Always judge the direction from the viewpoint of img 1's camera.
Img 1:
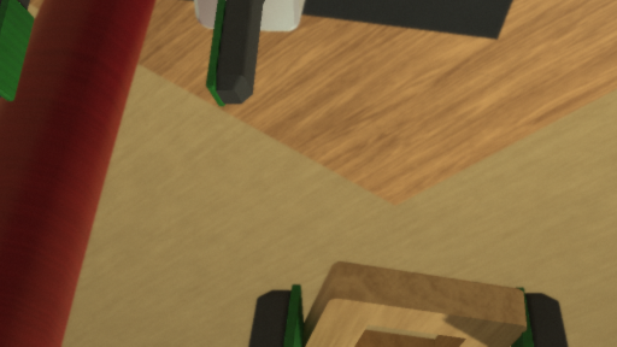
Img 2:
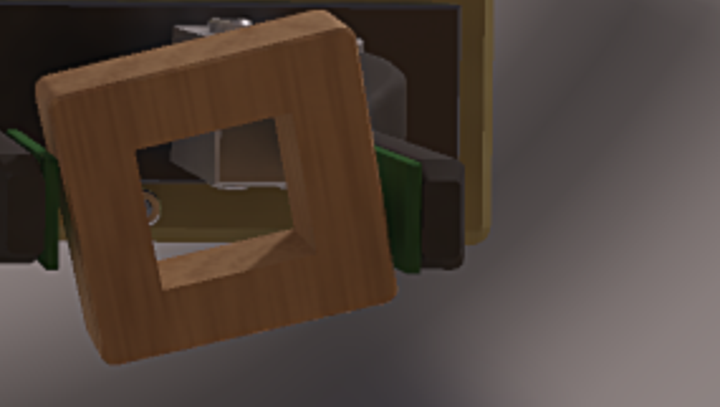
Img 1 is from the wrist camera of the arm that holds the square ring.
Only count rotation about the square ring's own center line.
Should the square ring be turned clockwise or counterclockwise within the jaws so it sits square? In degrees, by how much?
Counterclockwise, 15.0°

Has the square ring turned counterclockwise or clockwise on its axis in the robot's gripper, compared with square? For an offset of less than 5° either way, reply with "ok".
Clockwise
